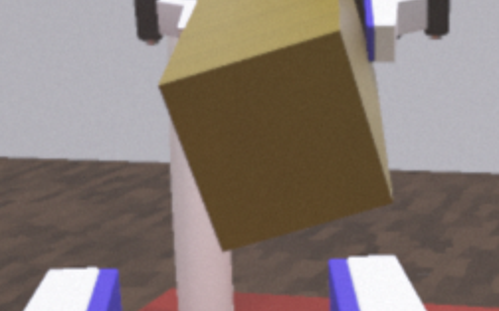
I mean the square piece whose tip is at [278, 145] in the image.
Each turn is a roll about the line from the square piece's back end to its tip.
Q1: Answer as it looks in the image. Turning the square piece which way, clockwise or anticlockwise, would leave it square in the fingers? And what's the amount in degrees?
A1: clockwise, 16°
